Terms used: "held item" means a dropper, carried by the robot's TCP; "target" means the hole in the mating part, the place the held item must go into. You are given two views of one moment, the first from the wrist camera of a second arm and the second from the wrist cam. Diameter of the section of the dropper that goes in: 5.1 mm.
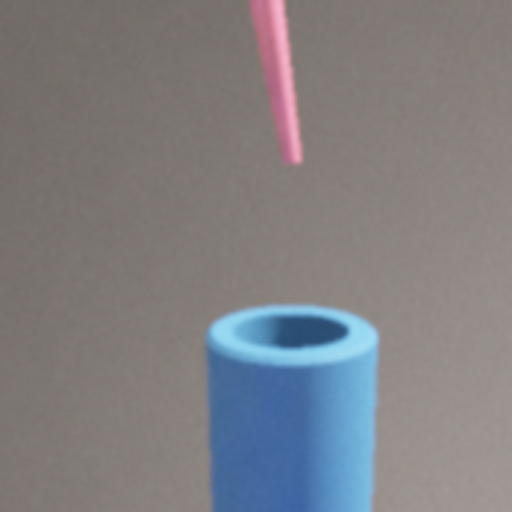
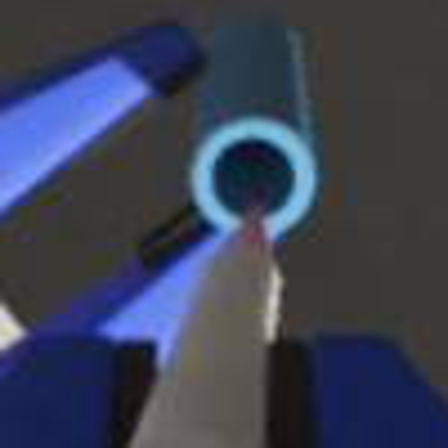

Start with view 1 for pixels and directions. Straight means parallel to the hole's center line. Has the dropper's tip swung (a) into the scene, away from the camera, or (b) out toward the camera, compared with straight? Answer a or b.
b
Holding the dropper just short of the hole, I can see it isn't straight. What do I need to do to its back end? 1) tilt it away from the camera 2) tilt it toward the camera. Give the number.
2
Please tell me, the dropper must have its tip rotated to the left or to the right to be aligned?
To the left.
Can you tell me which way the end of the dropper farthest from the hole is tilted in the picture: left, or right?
Left
